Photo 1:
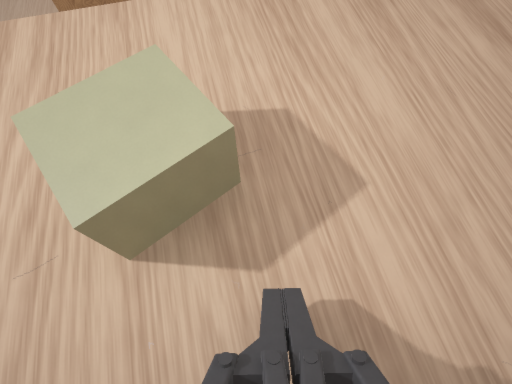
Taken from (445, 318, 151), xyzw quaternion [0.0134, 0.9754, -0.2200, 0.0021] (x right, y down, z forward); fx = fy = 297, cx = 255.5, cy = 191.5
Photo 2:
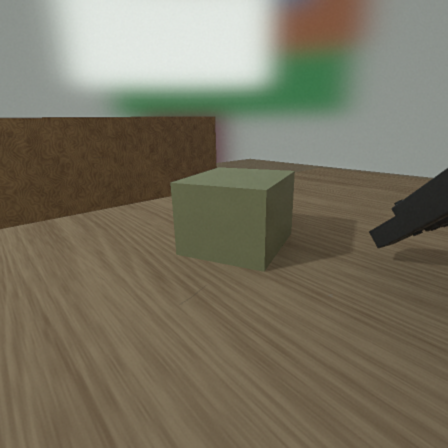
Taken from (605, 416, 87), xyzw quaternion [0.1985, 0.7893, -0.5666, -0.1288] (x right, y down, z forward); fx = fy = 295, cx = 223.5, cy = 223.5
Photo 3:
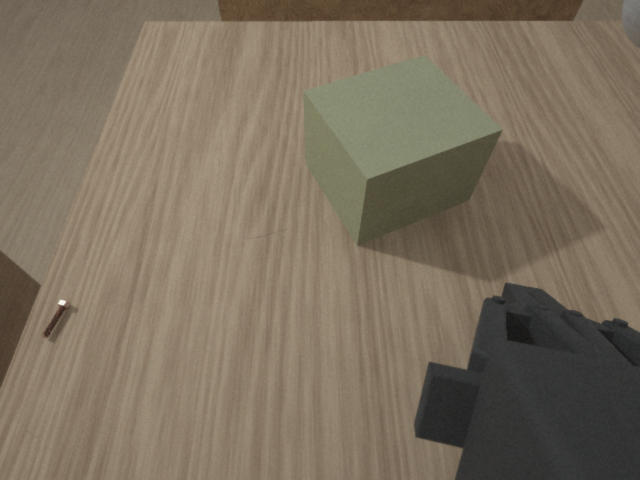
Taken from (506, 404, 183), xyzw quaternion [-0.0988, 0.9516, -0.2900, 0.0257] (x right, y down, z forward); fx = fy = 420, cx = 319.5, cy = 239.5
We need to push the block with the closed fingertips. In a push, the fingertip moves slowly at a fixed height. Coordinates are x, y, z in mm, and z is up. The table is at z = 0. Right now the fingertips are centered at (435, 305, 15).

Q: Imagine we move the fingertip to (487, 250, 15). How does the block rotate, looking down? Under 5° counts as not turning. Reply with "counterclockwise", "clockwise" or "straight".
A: straight
